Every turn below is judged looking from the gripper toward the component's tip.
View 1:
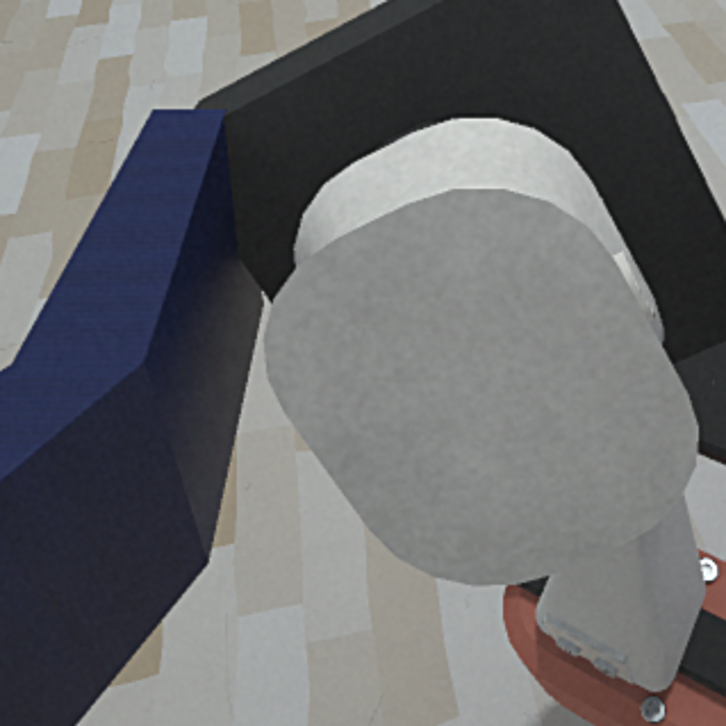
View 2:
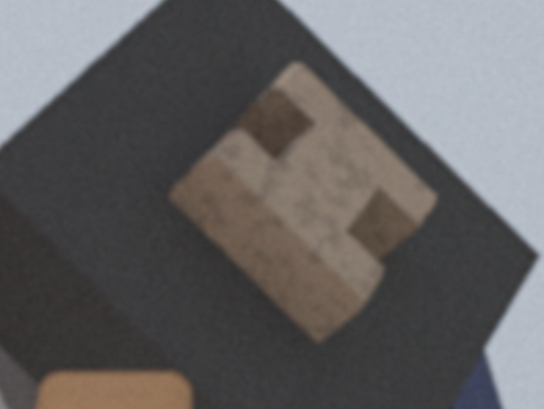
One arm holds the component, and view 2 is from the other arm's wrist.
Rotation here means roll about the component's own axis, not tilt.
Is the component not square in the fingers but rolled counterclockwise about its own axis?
Yes
